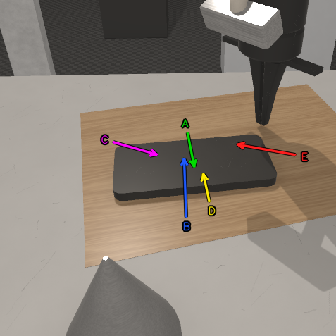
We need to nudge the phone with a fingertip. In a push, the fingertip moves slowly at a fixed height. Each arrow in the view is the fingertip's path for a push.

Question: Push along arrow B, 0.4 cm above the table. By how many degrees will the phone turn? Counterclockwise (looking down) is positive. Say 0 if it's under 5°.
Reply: -23
